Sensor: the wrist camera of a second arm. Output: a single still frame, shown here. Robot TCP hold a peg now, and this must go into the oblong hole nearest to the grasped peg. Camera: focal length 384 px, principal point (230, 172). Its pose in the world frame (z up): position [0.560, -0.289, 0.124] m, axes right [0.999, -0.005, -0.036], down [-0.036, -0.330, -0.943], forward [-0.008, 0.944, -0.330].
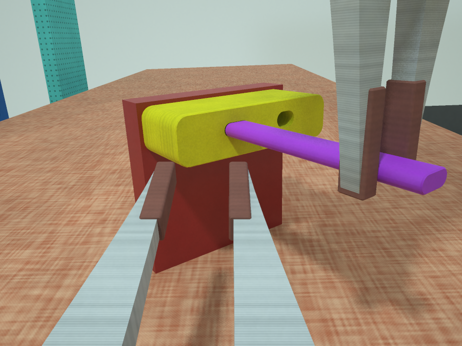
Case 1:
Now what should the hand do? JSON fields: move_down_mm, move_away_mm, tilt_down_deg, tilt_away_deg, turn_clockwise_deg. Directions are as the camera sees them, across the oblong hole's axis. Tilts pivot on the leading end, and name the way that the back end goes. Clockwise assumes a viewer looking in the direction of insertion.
{"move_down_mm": 0.1, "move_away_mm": 0.1, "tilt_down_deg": 0, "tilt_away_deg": 0, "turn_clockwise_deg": 0}
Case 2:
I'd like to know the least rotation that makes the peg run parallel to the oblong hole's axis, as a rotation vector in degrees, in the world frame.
[0, 0, 0]
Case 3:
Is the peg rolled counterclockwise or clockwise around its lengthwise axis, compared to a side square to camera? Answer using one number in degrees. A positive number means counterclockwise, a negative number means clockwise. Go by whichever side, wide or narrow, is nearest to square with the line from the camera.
+20.9
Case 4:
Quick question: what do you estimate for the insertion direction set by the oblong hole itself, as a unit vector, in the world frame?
[-0.58, 0.82, 0.00]
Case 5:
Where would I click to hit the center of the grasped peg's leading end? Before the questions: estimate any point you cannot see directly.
(237, 128)
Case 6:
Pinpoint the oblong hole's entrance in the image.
(236, 128)
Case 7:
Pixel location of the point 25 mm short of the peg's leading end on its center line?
(272, 137)
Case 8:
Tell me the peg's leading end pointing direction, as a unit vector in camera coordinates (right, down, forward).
[-0.58, -0.25, 0.77]
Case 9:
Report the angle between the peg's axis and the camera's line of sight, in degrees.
37.9
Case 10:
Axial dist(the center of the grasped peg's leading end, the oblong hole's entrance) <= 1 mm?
Yes
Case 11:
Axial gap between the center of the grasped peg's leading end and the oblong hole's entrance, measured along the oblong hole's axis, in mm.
0 mm
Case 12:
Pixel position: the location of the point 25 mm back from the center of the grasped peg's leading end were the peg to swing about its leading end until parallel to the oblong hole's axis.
(272, 137)
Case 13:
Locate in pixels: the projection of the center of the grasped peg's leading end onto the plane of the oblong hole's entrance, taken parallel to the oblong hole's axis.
(236, 128)
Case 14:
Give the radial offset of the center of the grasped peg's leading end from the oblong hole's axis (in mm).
0
